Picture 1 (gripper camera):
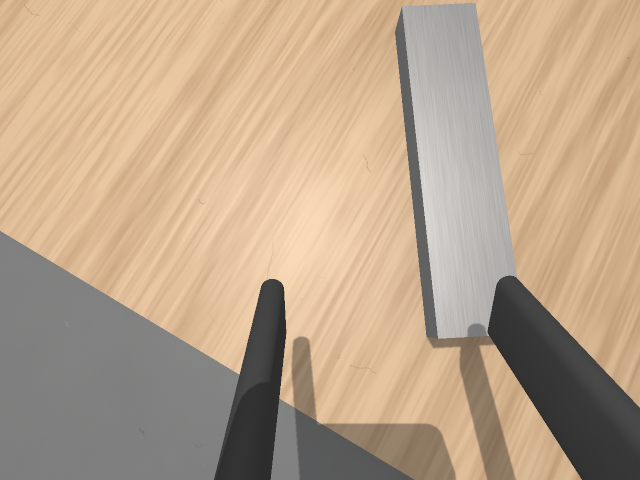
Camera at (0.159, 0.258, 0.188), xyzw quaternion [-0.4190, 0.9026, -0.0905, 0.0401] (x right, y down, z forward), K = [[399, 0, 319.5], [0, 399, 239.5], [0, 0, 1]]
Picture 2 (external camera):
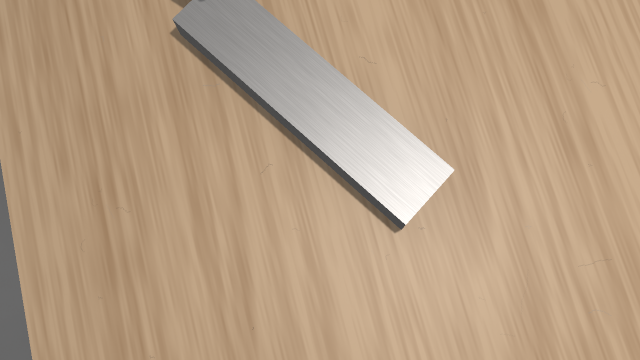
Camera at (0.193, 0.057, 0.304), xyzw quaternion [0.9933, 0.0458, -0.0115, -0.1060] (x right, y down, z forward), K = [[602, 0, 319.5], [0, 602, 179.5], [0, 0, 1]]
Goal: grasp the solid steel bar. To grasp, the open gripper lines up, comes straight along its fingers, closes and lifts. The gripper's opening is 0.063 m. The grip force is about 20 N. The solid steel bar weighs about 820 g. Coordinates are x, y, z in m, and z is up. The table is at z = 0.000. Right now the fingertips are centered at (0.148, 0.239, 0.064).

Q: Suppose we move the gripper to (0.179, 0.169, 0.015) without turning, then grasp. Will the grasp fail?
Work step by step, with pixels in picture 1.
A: Open fingertips: (369, 160) and (505, 158)
Their height above the table: 0.015 m
Way in: clear.
The fingers overlap it by 0.011 m from their tips.
Width at the pads: 0.036 m
Once gripped, the pads press on it head-on.
Weight: about 820 g
Center of mass: (451, 163)
The pads can hold that.
Answer: No.

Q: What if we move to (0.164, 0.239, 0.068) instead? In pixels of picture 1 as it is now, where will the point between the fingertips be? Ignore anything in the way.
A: (355, 266)

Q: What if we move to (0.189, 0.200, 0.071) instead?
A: (397, 126)

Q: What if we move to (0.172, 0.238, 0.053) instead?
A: (337, 252)

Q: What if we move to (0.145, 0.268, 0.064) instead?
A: (322, 378)
